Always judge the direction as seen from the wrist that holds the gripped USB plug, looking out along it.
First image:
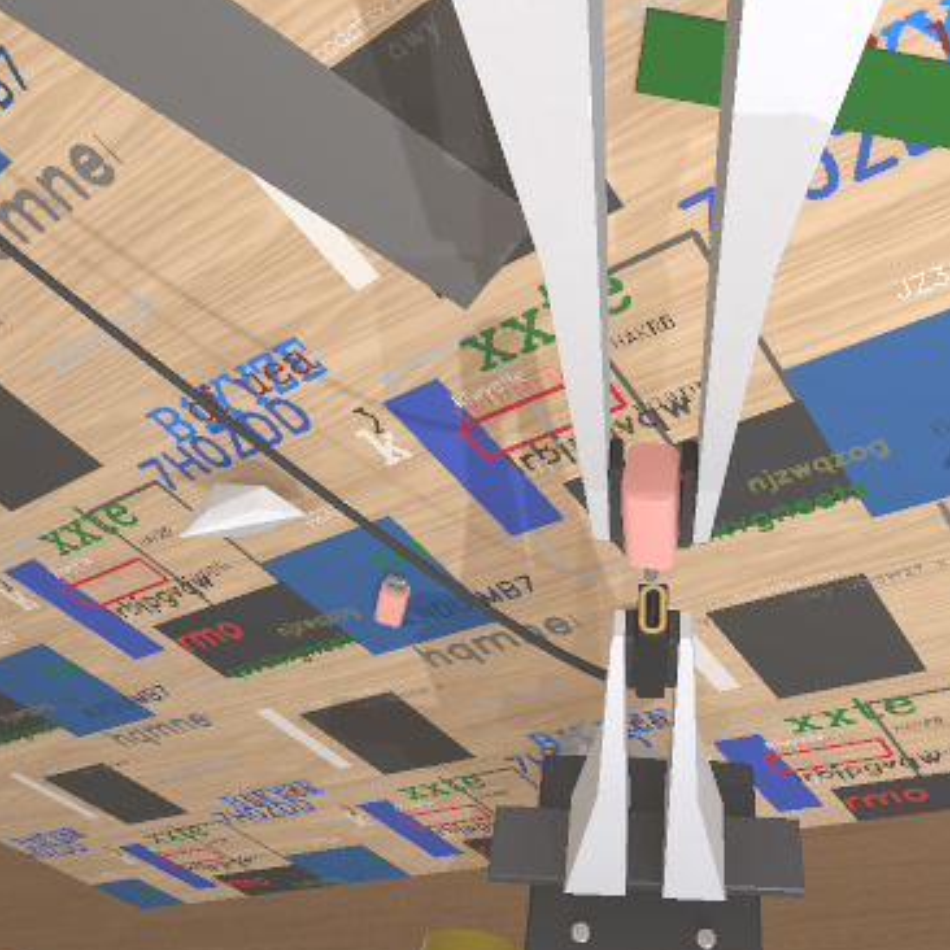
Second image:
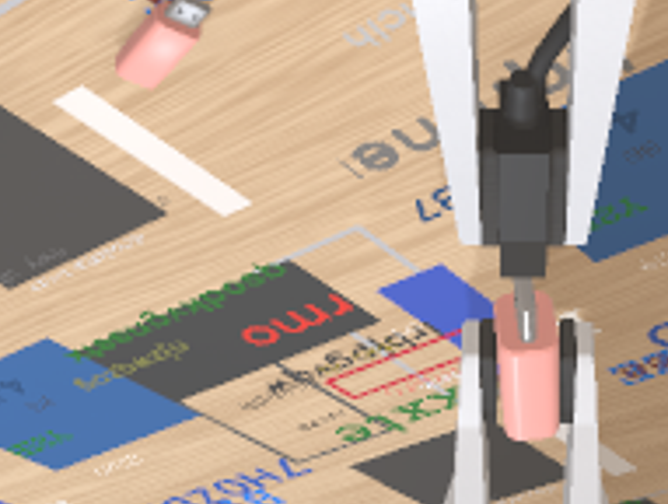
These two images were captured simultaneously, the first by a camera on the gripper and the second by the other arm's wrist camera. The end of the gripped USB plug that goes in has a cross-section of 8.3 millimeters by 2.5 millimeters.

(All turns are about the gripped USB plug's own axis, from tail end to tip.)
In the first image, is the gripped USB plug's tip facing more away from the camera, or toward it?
Away
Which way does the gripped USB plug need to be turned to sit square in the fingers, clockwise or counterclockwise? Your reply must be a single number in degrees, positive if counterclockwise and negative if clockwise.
7
